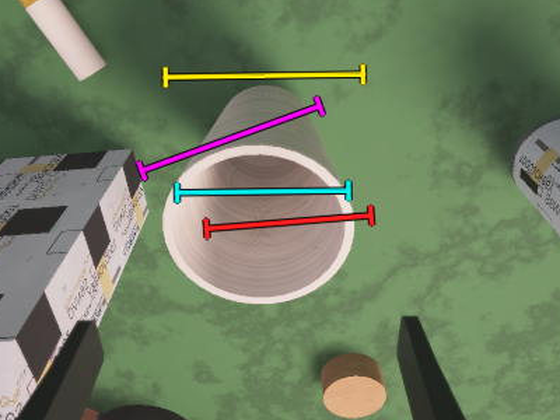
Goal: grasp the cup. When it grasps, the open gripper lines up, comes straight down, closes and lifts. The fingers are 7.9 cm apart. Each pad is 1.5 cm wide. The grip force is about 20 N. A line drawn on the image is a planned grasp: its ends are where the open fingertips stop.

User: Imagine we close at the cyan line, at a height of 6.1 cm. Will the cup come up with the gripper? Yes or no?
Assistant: Yes
